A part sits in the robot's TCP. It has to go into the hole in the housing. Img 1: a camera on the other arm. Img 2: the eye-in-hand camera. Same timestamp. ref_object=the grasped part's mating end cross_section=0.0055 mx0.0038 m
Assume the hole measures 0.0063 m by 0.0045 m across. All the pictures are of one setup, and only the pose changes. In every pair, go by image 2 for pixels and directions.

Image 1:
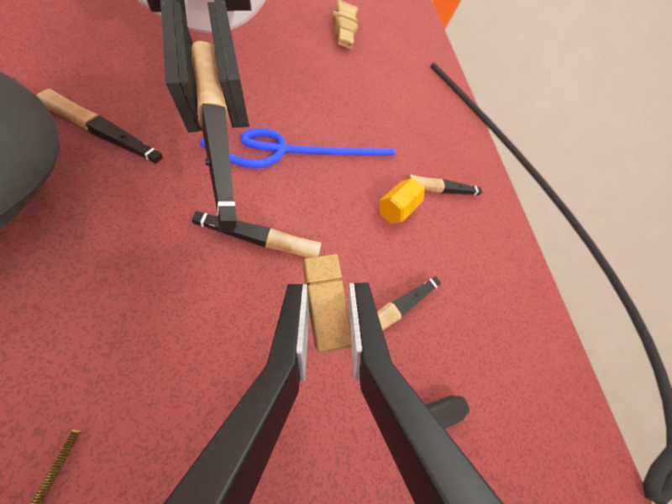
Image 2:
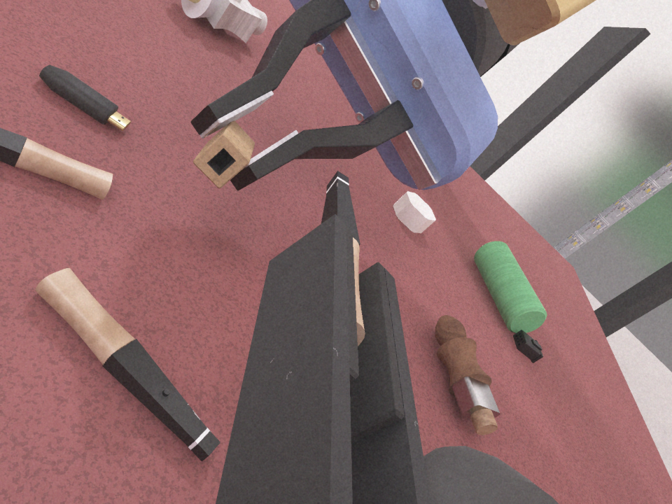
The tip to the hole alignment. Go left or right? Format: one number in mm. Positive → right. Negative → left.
-32.9
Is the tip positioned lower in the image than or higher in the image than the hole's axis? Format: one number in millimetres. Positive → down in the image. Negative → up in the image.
4.5
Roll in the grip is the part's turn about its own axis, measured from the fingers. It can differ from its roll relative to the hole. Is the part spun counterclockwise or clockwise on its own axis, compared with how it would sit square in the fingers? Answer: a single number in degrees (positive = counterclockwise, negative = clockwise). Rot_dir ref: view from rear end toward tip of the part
17
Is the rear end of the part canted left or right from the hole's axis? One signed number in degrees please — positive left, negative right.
6
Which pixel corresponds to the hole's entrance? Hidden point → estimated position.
(221, 162)
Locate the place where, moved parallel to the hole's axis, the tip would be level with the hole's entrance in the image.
(334, 174)
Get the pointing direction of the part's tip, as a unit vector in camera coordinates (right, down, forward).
[0.01, -0.54, 0.84]

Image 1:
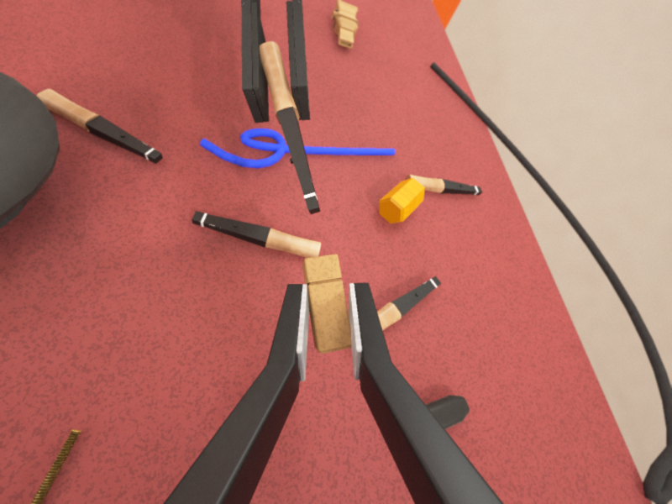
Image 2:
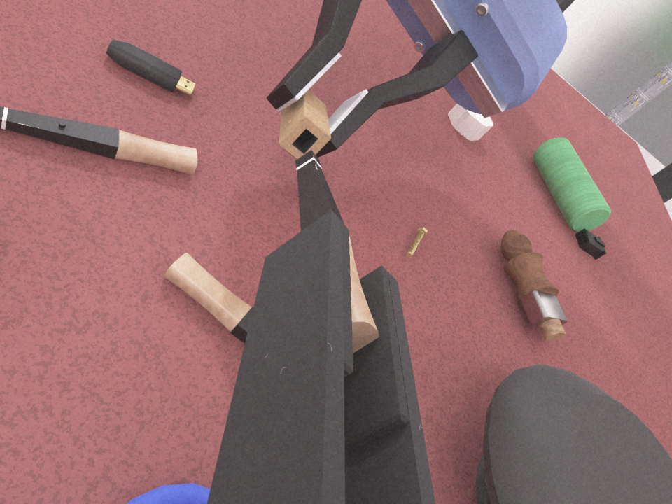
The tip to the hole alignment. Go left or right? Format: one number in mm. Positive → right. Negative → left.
-0.3
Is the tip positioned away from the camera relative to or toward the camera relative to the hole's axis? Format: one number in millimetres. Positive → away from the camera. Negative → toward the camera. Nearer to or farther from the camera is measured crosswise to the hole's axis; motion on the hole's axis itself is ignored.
-1.8
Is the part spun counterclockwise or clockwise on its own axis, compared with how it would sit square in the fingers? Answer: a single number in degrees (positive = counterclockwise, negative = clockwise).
-6
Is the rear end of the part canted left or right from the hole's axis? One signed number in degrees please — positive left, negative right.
-5
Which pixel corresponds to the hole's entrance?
(305, 141)
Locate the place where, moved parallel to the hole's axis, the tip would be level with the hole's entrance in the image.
(305, 135)
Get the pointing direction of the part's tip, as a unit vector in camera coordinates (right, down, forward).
[-0.16, -0.63, 0.76]

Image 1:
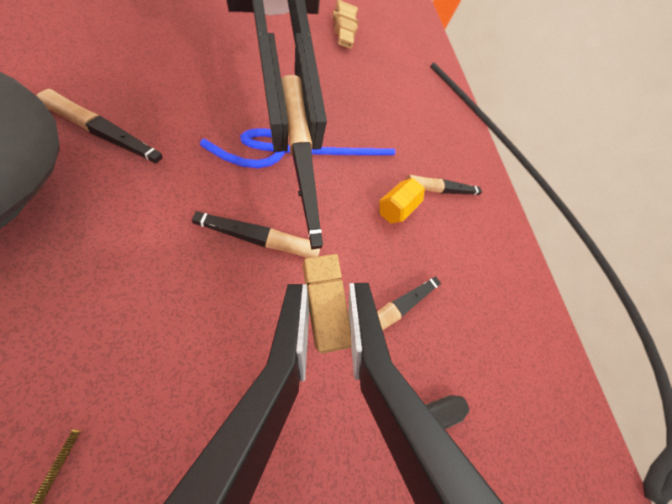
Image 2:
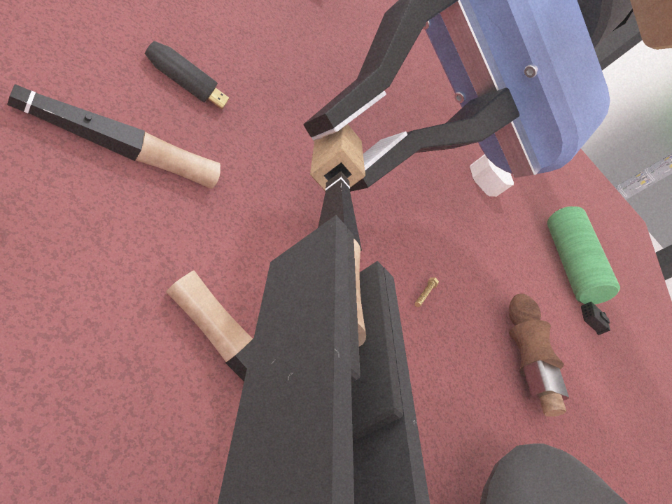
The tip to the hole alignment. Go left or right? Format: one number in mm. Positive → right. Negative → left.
0.0
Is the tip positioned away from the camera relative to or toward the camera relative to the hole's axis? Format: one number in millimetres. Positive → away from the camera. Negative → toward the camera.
0.0
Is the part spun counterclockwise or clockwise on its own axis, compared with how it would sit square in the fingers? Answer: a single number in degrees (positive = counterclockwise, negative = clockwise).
0
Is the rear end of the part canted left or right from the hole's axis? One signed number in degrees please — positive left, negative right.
0
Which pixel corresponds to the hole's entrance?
(337, 175)
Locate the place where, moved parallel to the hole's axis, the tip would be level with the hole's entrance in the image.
(337, 175)
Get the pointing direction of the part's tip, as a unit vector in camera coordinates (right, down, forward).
[0.01, -0.54, 0.84]
